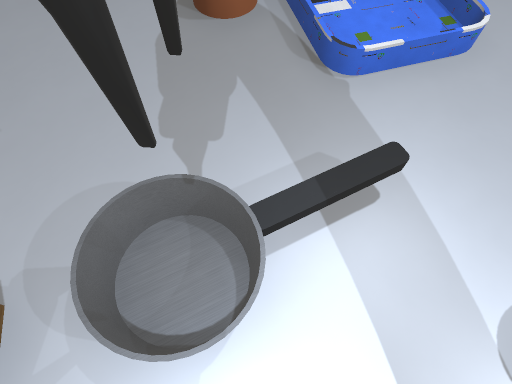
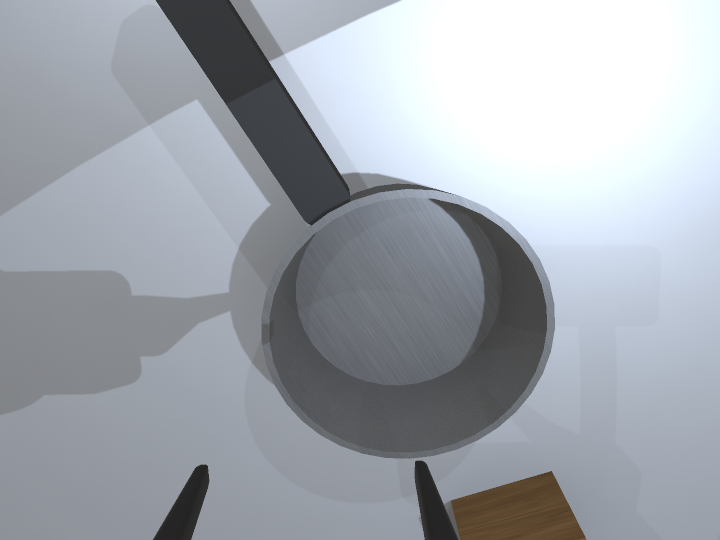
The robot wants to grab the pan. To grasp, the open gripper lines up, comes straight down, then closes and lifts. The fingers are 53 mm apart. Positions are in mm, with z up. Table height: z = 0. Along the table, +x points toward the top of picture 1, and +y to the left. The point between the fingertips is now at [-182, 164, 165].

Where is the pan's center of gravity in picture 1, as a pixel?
[192, 263]
